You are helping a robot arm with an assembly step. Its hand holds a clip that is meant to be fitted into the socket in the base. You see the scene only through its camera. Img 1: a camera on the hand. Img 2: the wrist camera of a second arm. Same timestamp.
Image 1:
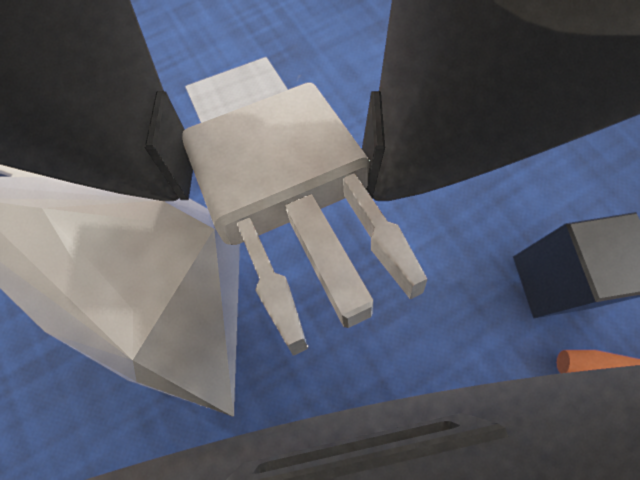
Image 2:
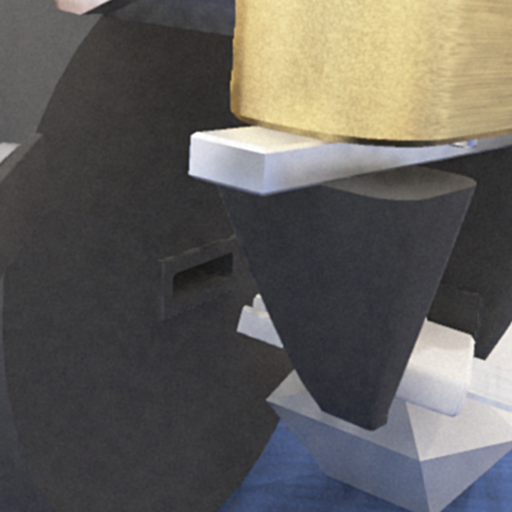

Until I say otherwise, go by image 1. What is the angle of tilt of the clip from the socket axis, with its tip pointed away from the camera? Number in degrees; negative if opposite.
-13
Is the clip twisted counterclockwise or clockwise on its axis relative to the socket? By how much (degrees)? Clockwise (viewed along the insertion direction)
0°
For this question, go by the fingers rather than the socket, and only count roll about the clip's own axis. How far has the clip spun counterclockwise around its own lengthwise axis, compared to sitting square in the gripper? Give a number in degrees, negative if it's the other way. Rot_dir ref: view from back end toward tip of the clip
-6
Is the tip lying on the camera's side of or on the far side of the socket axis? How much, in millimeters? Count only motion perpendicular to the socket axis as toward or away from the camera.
Far side, 3.0 mm
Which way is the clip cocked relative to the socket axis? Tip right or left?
Right
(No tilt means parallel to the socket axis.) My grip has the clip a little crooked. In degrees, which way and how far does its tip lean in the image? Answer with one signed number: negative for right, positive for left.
-14°
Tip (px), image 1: (359, 317)
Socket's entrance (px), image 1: (356, 445)
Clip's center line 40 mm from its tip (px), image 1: (255, 125)
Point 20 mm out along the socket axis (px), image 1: (318, 270)
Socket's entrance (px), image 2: (204, 275)
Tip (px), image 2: (254, 304)
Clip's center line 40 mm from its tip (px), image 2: (457, 372)
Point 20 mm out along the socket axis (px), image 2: (294, 290)
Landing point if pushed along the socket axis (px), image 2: (193, 293)
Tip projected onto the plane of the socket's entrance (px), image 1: (387, 433)
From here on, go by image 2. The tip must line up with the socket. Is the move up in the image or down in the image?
Up
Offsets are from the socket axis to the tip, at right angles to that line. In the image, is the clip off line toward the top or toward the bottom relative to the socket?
Toward the bottom
